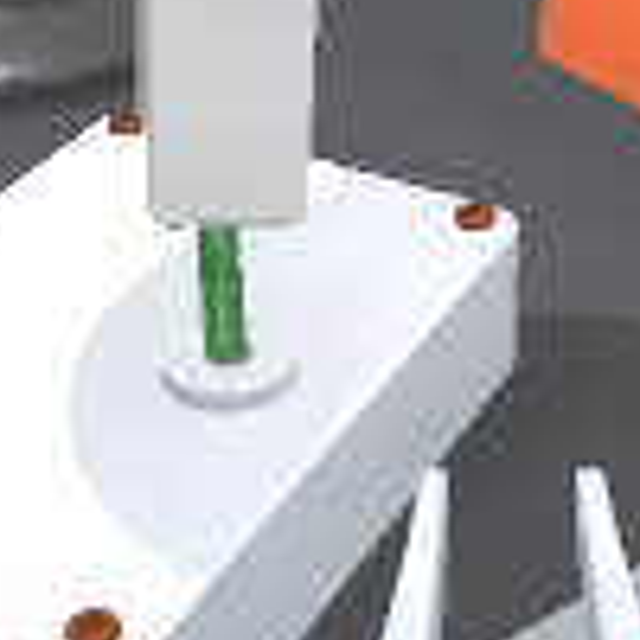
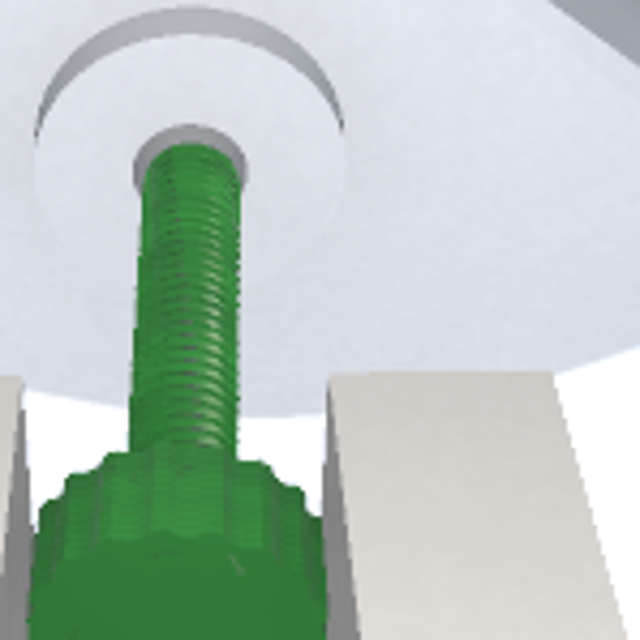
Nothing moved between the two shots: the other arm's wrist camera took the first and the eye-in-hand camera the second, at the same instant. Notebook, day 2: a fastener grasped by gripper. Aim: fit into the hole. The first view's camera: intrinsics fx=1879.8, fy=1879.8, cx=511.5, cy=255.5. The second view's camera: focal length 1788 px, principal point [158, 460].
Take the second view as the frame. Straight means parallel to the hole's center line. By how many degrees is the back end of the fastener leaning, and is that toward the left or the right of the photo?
2°, toward the left.

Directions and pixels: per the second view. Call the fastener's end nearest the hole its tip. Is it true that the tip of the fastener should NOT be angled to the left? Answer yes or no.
no
